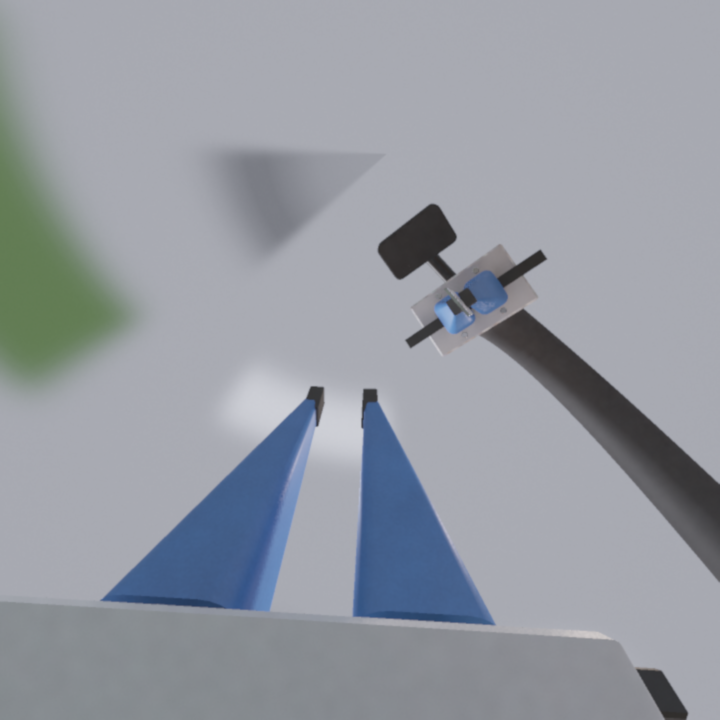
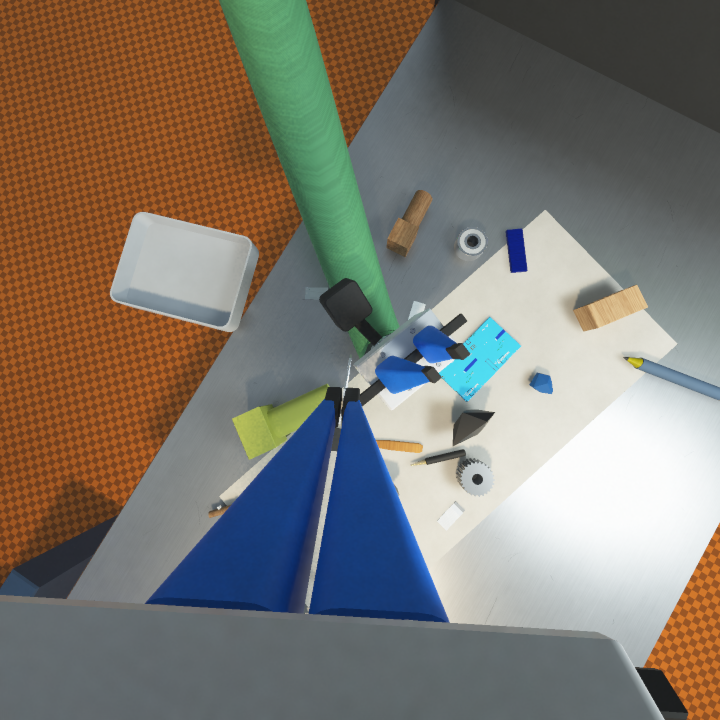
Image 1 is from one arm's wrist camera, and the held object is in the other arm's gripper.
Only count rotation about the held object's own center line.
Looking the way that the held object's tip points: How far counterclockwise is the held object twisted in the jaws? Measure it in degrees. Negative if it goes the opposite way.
-7

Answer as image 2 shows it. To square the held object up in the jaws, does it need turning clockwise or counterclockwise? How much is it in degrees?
counterclockwise, 7°

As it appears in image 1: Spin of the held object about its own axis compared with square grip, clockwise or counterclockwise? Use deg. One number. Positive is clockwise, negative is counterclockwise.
-7

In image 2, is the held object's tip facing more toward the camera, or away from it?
away
